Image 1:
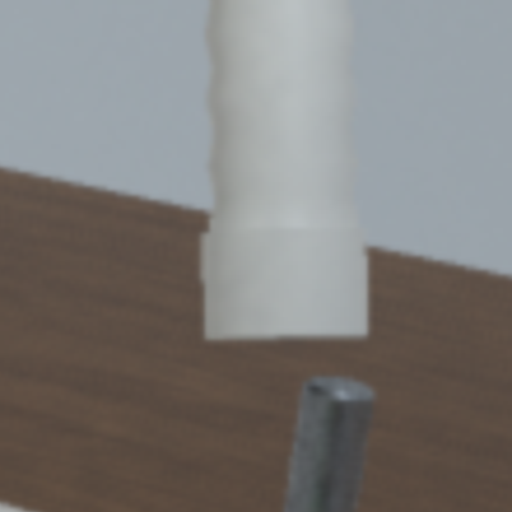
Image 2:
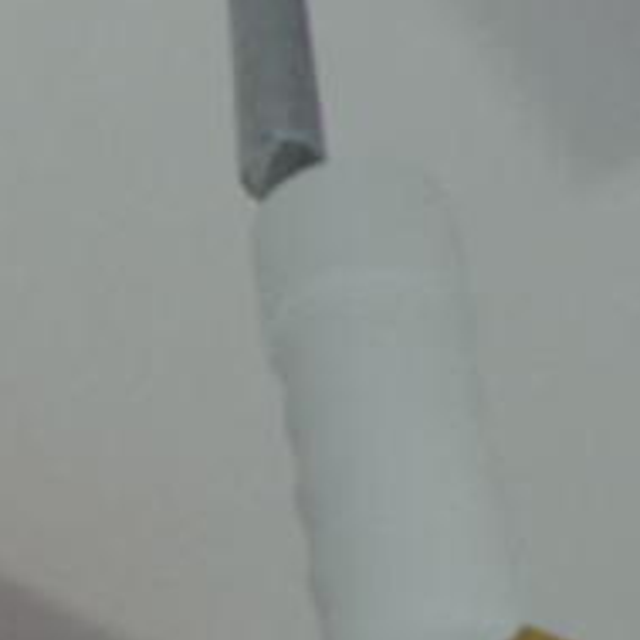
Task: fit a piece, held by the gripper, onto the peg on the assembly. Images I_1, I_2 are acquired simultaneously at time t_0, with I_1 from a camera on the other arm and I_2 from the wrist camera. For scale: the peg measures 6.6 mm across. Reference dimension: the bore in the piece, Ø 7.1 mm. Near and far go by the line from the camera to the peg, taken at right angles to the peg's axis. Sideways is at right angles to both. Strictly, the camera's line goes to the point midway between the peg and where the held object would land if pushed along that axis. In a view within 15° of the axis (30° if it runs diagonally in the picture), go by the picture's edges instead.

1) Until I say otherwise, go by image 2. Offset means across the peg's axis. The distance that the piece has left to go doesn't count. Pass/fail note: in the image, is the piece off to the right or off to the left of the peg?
Off to the right
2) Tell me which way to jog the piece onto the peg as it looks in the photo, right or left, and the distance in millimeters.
Left, 4.4 millimeters
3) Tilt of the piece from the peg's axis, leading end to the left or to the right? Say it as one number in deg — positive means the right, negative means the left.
-2
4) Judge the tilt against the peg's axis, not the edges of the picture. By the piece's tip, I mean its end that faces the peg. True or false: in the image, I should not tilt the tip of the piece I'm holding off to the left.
True
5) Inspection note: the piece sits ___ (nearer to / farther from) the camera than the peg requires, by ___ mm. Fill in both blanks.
Farther from, 3.3 mm
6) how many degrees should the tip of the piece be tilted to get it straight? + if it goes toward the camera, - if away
-16°
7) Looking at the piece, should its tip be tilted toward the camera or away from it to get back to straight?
away
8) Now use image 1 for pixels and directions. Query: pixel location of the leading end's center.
[285, 338]
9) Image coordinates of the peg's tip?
[339, 384]
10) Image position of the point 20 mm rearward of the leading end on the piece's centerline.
[281, 132]
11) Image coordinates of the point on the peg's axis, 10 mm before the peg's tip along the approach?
[354, 284]
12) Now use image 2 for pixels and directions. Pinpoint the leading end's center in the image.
[352, 228]
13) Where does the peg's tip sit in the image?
[283, 171]
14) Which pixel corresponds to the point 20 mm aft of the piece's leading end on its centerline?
[393, 448]
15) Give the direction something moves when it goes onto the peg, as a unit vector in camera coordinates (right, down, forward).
[-0.05, -0.44, 0.90]
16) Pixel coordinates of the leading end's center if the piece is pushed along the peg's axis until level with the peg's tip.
[348, 203]
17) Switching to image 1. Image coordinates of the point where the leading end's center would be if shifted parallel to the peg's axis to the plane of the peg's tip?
[280, 374]
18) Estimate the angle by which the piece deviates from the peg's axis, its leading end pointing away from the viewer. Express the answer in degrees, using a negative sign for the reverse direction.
-13
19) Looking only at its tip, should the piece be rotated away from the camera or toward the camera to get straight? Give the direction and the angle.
Away from the camera, 13°
